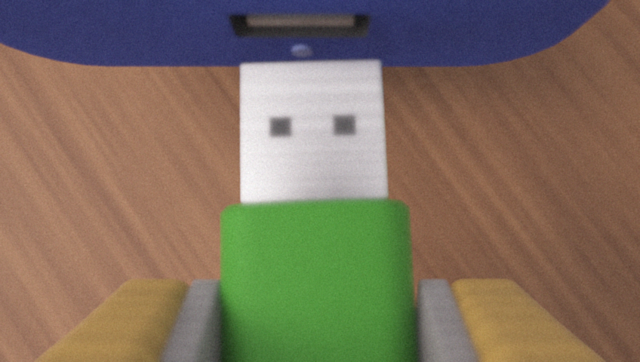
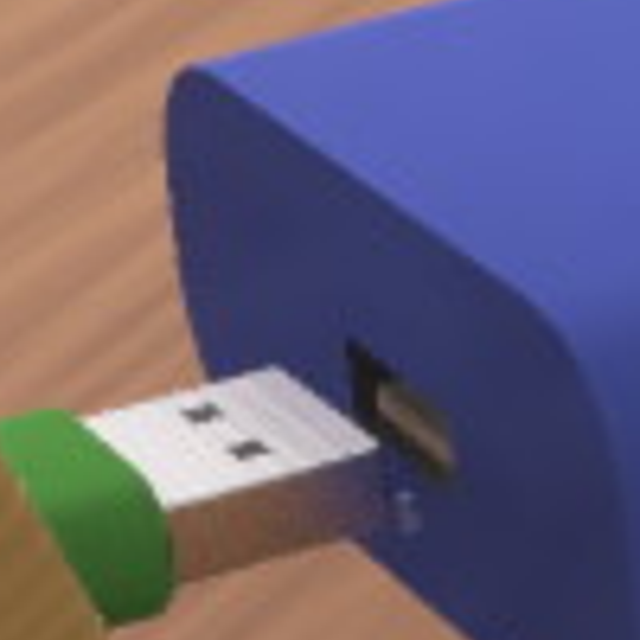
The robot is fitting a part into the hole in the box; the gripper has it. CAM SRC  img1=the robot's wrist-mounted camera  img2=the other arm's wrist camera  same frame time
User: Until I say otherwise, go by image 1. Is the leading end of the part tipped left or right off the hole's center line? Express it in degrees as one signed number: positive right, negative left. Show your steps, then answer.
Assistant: Leading end at (311, 69)
20 mm back along its center line: (317, 301)
If it were straight, that would be at (310, 300)
The difference has a component of 7.1 px right
At about 12.05 px/mm, that's 7.1 / 12.05 = 0.6 mm
Its rear end leans asin(0.6 / 20) = 2° that way, so its leading end points left
Answer: -2
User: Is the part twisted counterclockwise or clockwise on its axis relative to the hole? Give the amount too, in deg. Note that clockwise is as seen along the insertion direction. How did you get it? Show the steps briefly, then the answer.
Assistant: Across its leading end, its midline runs from (243, 71) to (378, 67)
Matched to the hole, that would run from (243, 71) to (378, 67)
So it's rolled about 0°
Answer: 0 deg
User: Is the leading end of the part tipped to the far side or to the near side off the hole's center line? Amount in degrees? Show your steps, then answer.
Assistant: If it were straight, the part would be seen about 70° from end-on
It's seen about 69° from end-on
Its rear end leans 70 - 69 = 1° to the near side, so its leading end points to the far side
Answer: 1 deg to the far side
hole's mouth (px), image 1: (300, 26)
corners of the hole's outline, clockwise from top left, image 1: (226, 13), (371, 13), (366, 37), (235, 37)
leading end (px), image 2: (334, 444)
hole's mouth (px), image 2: (400, 417)
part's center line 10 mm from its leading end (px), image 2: (150, 496)
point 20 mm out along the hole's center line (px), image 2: (27, 522)
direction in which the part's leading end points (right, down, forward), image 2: [0.90, -0.24, 0.36]
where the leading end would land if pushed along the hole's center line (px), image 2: (408, 423)
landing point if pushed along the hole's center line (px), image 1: (311, 26)
